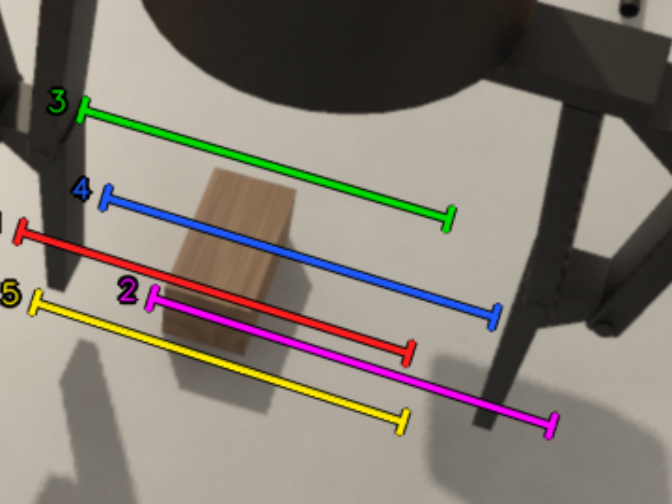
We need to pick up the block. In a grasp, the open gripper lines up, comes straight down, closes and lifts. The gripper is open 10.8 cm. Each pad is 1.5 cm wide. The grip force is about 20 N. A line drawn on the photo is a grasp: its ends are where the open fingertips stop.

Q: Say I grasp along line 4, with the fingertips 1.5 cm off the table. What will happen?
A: It's held firmly, and lifts cleanly.
